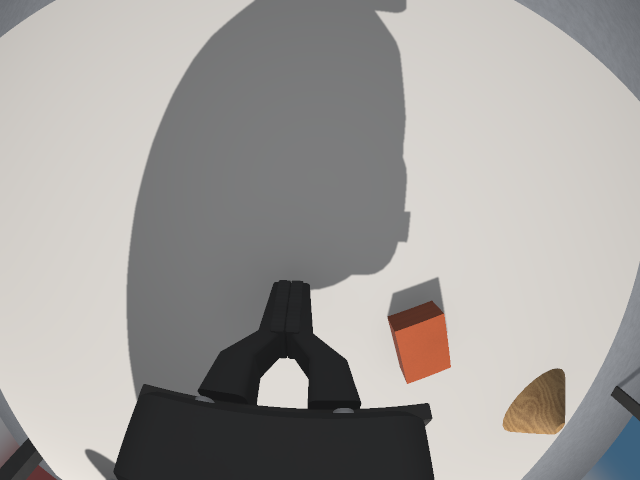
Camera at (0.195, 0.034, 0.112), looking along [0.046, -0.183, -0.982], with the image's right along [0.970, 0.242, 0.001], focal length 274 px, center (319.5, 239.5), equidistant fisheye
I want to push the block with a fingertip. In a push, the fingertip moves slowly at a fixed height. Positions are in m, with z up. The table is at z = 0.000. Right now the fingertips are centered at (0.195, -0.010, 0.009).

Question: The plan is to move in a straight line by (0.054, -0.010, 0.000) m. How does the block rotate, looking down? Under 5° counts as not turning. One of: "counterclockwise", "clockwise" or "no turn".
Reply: clockwise
